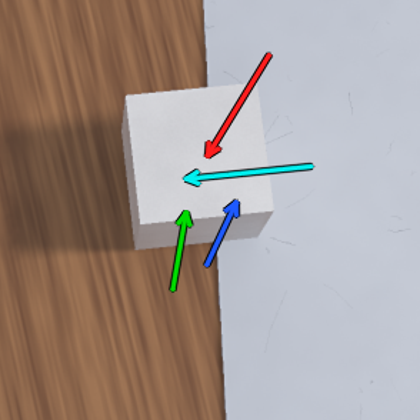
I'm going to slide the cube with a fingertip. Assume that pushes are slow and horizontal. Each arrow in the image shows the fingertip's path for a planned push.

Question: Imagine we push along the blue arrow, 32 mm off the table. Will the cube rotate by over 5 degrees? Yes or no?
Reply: Yes
